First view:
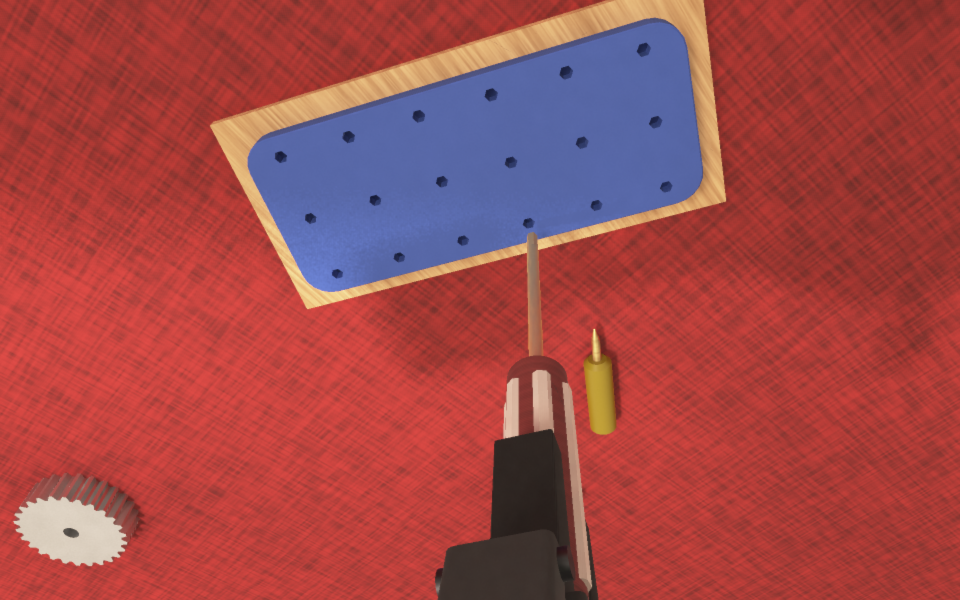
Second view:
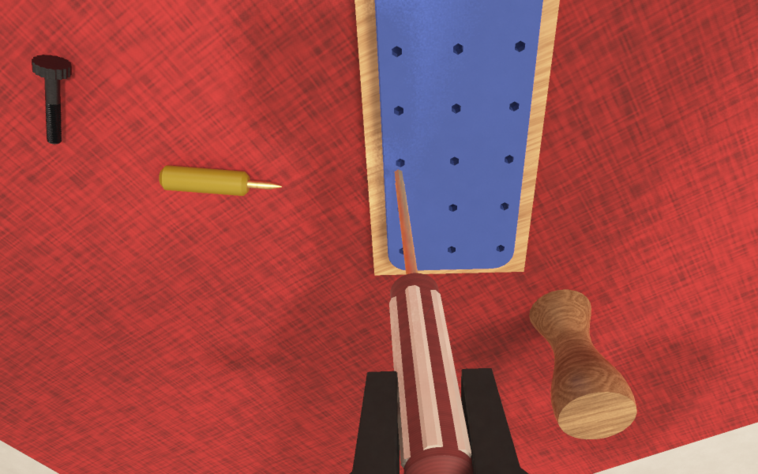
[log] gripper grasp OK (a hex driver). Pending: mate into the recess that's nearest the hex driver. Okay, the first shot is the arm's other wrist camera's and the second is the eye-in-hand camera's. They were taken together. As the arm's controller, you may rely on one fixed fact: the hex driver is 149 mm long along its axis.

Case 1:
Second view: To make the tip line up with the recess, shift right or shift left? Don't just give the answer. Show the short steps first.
Tip at (398, 173), recess at (400, 162)
Gap along the axis ≈ 8.6 mm
Pushed straight in, it lands at (398, 163)
Its miss has a component of 2.1 px left
Scale that way ≈ 2.19 px/mm
Offset = 2.1 / 2.19 = 1.0 mm
Final answer: Right
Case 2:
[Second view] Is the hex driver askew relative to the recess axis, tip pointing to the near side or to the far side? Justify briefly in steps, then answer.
If it were straight, the hex driver would be seen about 29° from end-on
It's seen about 27° from end-on
Its rear end leans 29 - 27 = 2° to the near side, so its tip points to the far side
Final answer: Far side
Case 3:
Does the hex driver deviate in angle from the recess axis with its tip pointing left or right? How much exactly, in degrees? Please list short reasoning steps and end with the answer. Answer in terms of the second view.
Tip at (398, 173)
50 mm back along its center line: (406, 234)
If it were straight, that would be at (399, 239)
The difference has a component of 7.7 px right
At about 2.72 px/mm, that's 7.7 / 2.72 = 2.8 mm
Its rear end leans asin(2.8 / 50) = 3° that way, so its tip points left
Final answer: 3 degrees left
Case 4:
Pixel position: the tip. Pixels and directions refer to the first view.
(532, 236)
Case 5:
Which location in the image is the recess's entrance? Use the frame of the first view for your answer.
(528, 223)
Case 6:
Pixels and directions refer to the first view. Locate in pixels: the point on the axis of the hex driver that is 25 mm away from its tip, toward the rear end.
(533, 270)
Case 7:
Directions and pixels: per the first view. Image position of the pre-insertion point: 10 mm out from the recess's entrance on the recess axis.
(530, 236)
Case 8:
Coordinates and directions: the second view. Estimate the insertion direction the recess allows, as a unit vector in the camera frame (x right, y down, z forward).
[0.02, -0.58, 0.82]
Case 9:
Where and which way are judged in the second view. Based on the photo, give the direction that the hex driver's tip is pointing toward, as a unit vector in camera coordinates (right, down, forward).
[-0.04, -0.55, 0.84]
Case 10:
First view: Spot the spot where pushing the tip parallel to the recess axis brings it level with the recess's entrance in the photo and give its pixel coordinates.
(530, 225)
